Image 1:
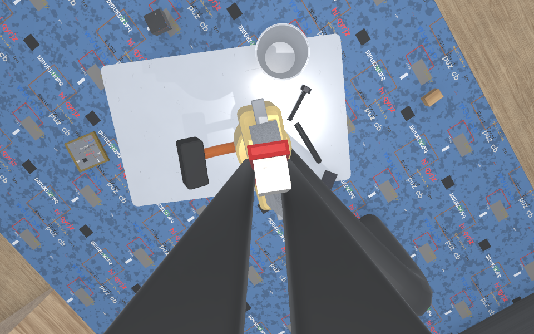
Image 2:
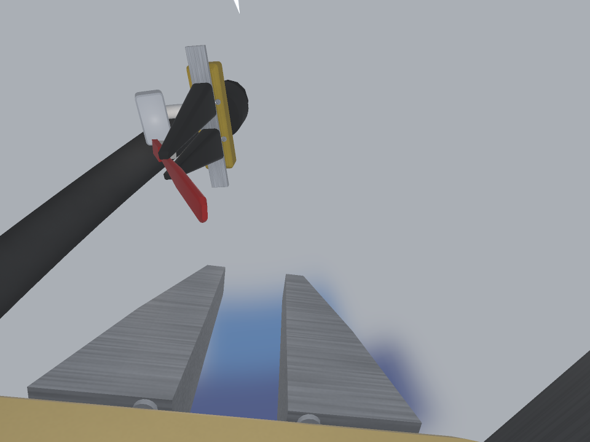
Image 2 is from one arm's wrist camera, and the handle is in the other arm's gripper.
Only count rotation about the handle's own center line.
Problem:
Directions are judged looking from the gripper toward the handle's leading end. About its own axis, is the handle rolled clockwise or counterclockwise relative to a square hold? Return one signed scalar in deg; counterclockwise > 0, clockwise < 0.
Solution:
9
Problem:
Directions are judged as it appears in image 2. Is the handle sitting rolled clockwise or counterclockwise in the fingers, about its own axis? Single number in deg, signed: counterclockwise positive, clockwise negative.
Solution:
-9
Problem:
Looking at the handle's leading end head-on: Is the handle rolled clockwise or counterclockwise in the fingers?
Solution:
clockwise
